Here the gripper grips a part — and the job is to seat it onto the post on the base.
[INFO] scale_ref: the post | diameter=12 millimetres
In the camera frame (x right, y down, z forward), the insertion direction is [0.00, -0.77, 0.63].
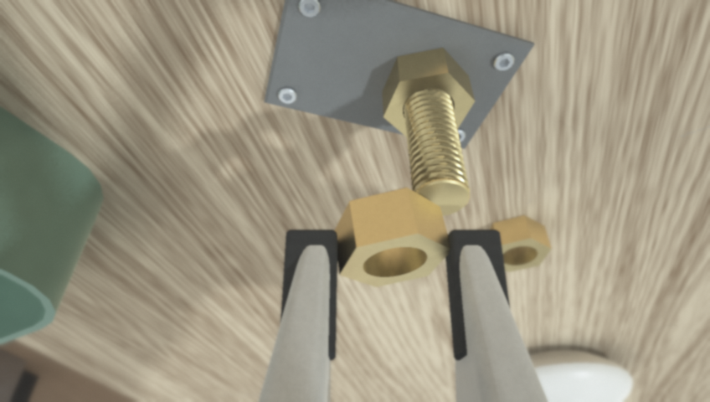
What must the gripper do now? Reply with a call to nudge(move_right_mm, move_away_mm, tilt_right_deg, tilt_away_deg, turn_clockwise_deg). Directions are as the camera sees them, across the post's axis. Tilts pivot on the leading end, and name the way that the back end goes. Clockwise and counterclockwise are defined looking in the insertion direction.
nudge(11.6, 0.2, -7, -7, 0)
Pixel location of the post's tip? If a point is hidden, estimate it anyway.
(441, 200)
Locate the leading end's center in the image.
(386, 217)
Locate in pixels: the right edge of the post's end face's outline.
(470, 197)
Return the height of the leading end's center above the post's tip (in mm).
3.5 mm
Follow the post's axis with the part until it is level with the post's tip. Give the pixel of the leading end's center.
(385, 204)
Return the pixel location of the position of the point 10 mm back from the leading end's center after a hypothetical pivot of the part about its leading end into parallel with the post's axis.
(388, 259)
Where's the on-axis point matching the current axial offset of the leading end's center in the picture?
(443, 213)
